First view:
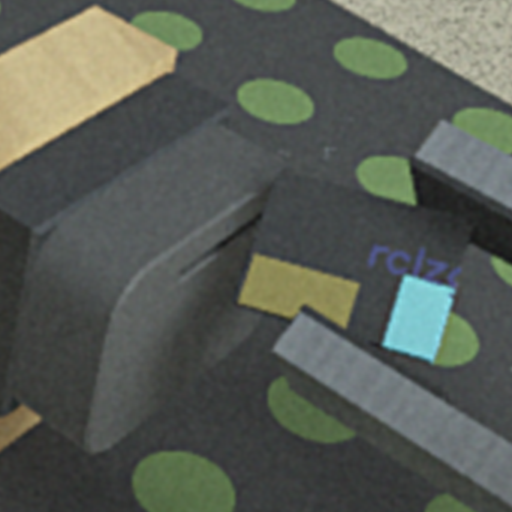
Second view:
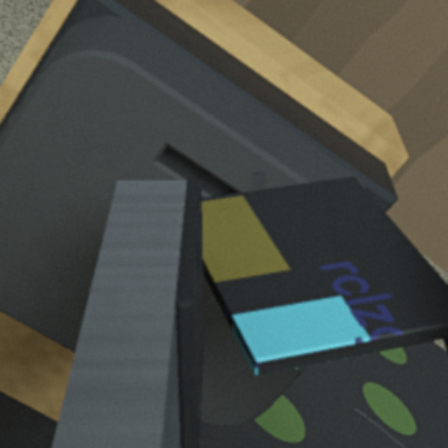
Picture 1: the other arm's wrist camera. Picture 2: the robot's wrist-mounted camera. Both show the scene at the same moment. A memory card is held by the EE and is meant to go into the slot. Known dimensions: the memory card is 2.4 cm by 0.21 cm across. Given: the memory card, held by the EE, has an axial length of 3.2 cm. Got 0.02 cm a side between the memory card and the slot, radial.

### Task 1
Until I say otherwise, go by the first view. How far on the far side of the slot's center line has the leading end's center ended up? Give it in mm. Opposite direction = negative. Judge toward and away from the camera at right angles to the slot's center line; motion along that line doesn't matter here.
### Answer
-2.7
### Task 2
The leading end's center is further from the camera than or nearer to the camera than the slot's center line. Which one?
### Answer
nearer
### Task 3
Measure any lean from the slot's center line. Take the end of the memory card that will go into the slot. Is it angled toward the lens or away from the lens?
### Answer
Toward the lens
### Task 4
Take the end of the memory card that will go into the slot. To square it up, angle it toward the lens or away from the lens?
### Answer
Away from the lens
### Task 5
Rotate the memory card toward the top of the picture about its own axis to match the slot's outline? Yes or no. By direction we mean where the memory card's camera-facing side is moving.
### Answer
yes
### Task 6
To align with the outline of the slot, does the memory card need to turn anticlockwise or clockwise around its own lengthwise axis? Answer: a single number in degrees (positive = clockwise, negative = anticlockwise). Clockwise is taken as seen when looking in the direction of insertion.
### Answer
36
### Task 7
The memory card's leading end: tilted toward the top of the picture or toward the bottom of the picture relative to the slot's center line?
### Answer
down
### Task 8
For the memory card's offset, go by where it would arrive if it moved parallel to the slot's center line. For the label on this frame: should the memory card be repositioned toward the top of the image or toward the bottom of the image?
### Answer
Bottom
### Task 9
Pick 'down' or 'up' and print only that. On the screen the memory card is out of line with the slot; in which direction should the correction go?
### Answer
down
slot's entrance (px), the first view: [223, 245]
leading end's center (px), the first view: [255, 235]
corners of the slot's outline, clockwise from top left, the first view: [181, 270], [265, 210], [262, 221], [178, 282]
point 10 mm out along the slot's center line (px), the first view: [273, 275]
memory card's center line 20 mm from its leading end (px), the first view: [377, 270]
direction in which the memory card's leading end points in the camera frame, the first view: [-0.89, -0.24, 0.40]
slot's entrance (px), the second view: [238, 204]
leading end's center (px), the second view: [265, 195]
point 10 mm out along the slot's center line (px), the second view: [239, 239]
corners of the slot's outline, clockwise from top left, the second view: [167, 147], [316, 245], [305, 258], [156, 162]
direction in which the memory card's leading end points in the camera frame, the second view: [-0.30, -0.55, 0.78]
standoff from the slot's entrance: 4.9 mm
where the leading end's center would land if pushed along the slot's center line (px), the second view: [264, 179]
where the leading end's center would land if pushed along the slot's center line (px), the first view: [231, 221]
